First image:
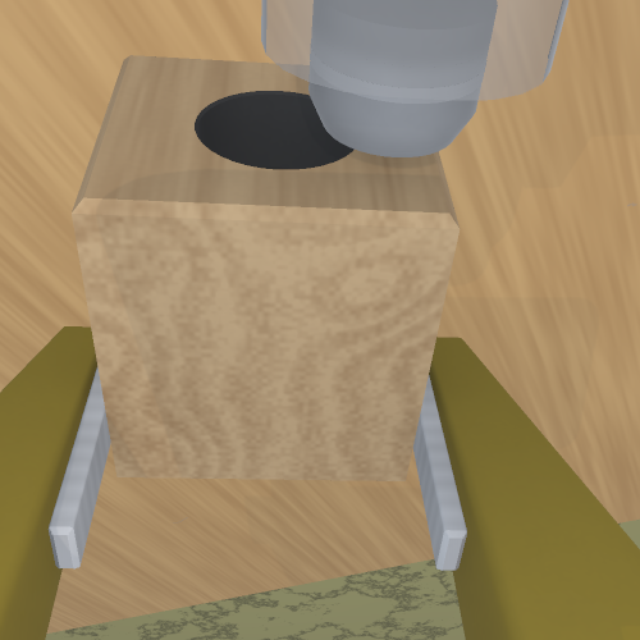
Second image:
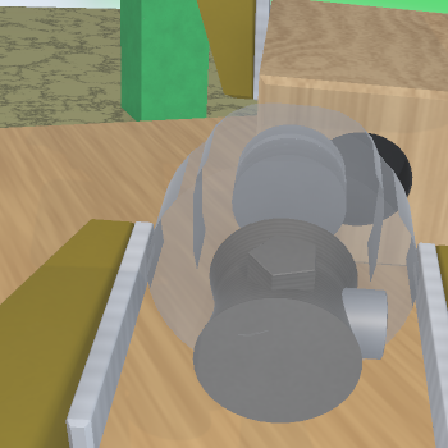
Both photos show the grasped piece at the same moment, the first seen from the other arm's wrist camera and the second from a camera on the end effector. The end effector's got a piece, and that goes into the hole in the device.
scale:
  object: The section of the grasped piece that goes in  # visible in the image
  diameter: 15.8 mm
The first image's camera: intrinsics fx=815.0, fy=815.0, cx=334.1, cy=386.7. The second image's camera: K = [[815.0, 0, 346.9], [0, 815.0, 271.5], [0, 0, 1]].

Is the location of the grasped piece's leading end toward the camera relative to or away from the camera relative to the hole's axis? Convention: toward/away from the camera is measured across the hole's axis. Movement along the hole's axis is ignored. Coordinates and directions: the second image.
Toward

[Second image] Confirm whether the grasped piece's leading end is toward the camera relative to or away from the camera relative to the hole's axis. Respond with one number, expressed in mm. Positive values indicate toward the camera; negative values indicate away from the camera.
+4

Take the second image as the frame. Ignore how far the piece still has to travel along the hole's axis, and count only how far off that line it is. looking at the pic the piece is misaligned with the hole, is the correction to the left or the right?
to the right

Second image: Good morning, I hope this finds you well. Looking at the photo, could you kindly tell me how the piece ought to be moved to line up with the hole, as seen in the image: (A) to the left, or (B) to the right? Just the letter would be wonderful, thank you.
B
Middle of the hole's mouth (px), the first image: (278, 127)
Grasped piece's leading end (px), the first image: (389, 124)
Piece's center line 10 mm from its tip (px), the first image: (403, 16)
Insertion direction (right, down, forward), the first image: [-0.08, 0.71, 0.70]
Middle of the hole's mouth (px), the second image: (359, 180)
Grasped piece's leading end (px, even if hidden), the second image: (292, 164)
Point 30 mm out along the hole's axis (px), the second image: (366, 300)
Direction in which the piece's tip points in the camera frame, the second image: [-0.02, -0.59, 0.81]
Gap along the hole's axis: 3 mm
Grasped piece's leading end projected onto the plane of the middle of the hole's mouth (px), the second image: (293, 155)
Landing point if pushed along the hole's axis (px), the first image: (385, 149)

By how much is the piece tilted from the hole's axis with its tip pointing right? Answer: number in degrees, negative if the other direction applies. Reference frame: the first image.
0

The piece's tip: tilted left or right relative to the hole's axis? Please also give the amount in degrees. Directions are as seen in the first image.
0°
